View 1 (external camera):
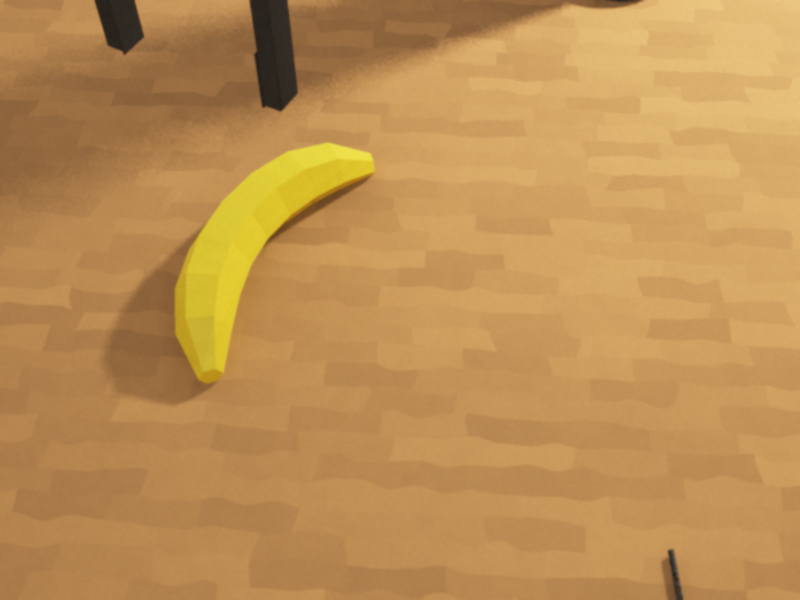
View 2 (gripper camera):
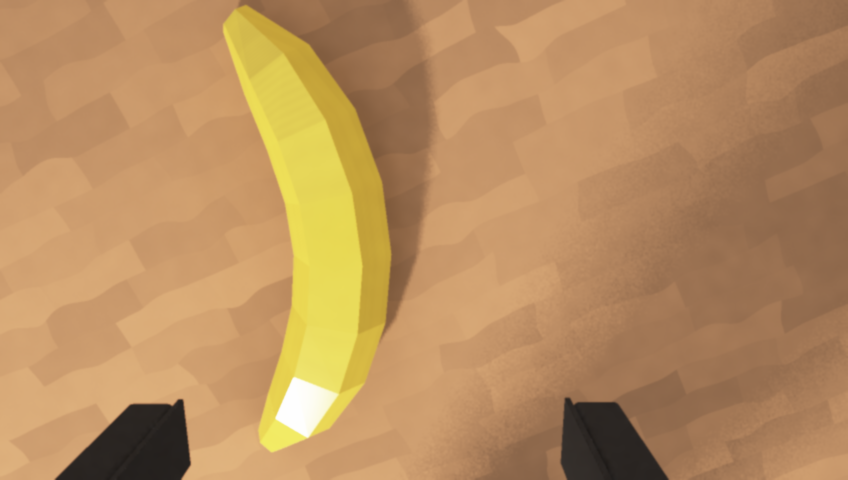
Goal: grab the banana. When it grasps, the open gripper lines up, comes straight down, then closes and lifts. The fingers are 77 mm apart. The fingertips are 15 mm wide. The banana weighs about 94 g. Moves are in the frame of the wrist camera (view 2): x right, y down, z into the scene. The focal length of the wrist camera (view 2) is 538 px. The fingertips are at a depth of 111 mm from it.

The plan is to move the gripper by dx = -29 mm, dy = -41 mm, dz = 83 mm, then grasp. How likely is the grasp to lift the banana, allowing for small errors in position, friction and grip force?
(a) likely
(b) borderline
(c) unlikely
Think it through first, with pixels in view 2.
Open fingertips: (209, 237) and (423, 236)
Their height above the table: 10 mm
Way in: clear.
The fingers overlap it by 20 mm from their tips.
Width at the pads: 35 mm
Once gripped, the pads press on it head-on.
Weight: about 94 g
Center of mass: (320, 254), 8 mm horizontally from the middle of where it's gripped
The pads can hold that.
Answer: a

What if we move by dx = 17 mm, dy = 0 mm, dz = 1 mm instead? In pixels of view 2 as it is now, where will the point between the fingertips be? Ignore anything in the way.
(457, 429)

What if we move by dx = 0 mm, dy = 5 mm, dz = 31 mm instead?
(385, 408)

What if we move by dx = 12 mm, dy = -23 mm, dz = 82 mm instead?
(429, 284)

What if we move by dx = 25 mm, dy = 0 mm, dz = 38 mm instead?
(479, 382)

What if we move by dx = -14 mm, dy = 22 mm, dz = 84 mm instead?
(357, 408)
